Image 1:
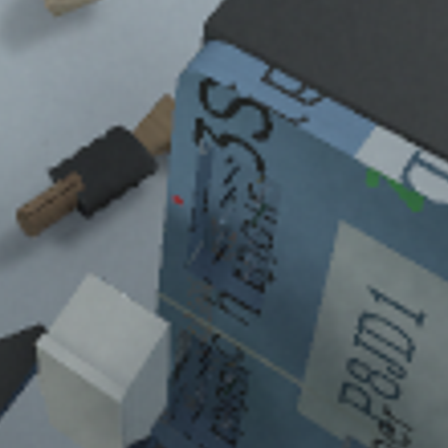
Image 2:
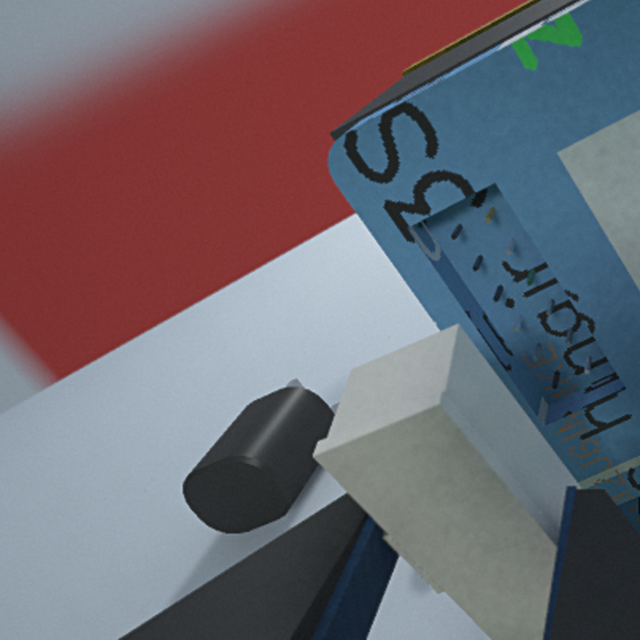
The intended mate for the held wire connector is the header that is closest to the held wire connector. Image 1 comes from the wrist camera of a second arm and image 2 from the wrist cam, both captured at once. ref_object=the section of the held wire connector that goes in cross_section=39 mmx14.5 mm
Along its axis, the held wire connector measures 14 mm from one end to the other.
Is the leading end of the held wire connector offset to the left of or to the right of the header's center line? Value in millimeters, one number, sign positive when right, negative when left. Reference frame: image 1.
-2.6
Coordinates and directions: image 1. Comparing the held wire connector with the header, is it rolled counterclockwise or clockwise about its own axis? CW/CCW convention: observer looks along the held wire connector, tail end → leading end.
Clockwise
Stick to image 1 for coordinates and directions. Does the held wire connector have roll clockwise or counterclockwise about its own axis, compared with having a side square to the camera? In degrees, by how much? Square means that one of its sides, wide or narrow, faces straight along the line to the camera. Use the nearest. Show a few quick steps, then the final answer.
Across its leading end, its midline runs from (94, 314) to (169, 364)
Square to the camera, that would run from (94, 311) to (168, 366)
So it's rolled about 11° counterclockwise
Final answer: Counterclockwise, 11°
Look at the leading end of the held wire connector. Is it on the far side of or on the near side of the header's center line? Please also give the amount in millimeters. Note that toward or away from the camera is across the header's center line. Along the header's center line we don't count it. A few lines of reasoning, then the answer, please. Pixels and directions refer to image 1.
Image 1: leading end at (131, 339), header at (231, 230)
Image 2: leading end at (488, 448), header at (521, 311)
Let g be the gap along the axis, d the offset away from image 1's camera, and s the offset to the right in image 1
s ≈ -2.6 mm
In image 1 it looks 23.4 mm out along the axis: 0.87 g + 0.49 d = 23.4
In image 2 it looks 1.2 mm across the axis (right is positive): 0.52 d + 0.85 s = 1.2
Solving: g = 23.2 mm, d = 6.6 mm
Final answer: Far side, 6.6 mm
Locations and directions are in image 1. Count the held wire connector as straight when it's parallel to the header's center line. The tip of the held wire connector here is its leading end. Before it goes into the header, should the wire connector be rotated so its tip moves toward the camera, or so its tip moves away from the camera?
It should be rotated so its tip moves away from the camera.
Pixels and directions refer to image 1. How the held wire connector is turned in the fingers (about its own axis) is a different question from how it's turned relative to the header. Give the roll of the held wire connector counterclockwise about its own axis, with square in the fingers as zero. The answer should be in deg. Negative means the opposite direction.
24
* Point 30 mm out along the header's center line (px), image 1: (130, 368)
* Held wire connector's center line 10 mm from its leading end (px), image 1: (96, 391)
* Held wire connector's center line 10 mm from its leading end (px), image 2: (480, 513)
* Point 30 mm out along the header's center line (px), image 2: (482, 437)
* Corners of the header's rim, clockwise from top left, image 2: (406, 228), (495, 182), (626, 388), (544, 426)
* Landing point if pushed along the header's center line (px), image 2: (516, 350)
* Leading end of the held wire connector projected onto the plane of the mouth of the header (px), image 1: (207, 236)
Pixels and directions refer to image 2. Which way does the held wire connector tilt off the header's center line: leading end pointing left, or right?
Left
